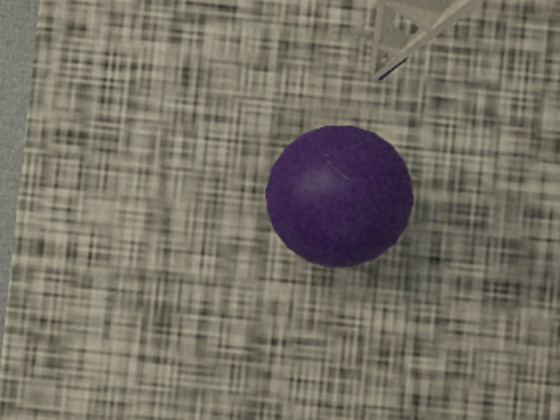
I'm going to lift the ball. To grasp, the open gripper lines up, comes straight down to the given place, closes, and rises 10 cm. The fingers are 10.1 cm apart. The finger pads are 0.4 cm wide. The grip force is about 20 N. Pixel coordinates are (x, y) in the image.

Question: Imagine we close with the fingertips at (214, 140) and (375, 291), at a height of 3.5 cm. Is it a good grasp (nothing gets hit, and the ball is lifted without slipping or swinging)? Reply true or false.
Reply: false
